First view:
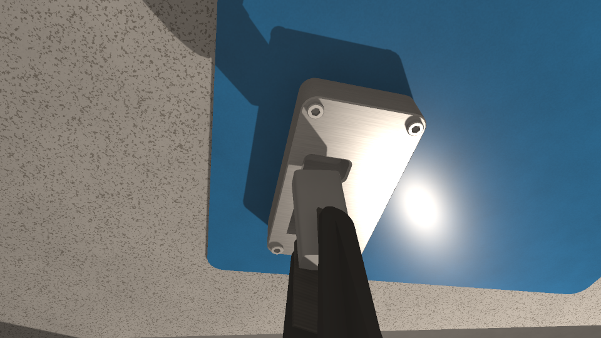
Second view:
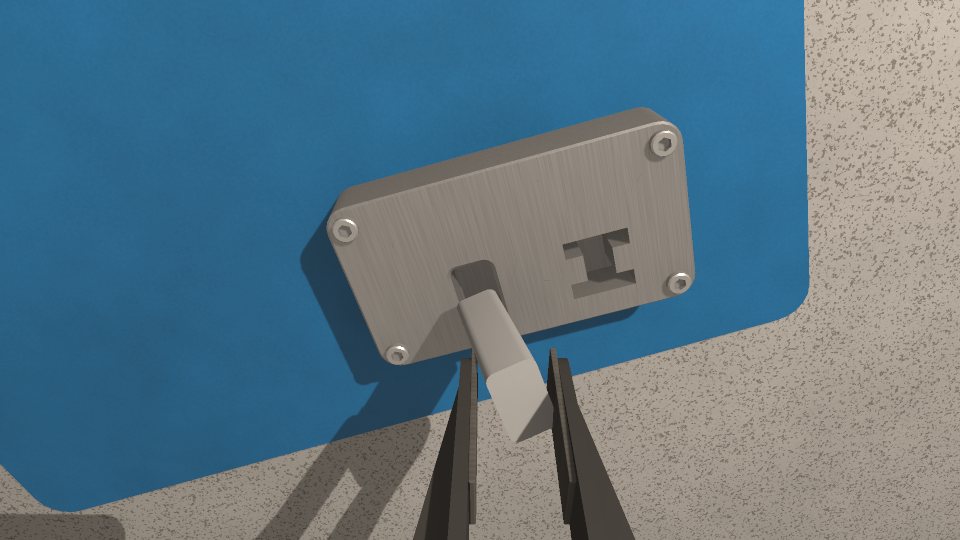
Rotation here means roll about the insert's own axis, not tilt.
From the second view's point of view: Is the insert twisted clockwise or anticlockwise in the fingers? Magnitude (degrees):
anticlockwise, 20 degrees
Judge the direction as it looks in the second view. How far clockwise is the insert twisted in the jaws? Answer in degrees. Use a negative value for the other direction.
-20
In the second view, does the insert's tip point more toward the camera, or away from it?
away
